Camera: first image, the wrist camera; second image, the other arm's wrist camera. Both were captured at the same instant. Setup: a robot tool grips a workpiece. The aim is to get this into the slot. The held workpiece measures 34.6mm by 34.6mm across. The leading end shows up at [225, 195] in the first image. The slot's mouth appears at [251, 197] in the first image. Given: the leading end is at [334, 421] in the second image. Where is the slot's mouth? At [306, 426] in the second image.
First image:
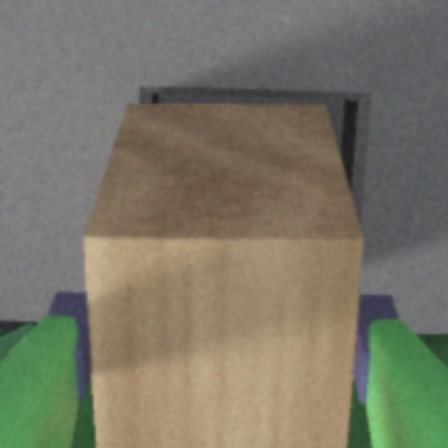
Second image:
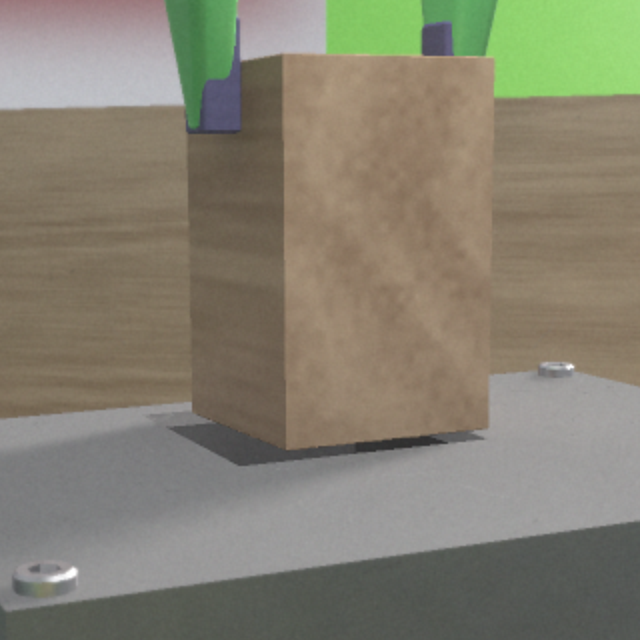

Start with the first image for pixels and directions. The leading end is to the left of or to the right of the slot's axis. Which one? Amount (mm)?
left, 4.6 mm

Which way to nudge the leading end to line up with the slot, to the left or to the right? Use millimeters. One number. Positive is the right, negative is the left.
4.6
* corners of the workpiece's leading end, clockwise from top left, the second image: [192, 413], [373, 396], [488, 429], [286, 451]
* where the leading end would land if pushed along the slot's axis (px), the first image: [225, 193]

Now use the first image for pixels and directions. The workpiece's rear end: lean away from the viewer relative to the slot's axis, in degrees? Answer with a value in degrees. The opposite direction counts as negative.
1

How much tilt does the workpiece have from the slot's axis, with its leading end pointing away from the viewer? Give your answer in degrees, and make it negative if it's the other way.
-1
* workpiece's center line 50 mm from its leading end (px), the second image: [333, 100]
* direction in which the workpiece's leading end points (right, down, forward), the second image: [0.02, 0.99, 0.17]
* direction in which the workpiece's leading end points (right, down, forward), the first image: [0.01, -0.31, 0.95]

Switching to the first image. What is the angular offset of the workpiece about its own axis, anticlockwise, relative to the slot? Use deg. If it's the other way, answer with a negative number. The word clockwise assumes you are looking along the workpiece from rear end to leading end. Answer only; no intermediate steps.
1
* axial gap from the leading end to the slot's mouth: 0.5 mm
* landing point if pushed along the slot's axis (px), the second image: [334, 424]
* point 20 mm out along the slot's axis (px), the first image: [254, 242]
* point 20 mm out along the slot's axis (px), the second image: [306, 300]
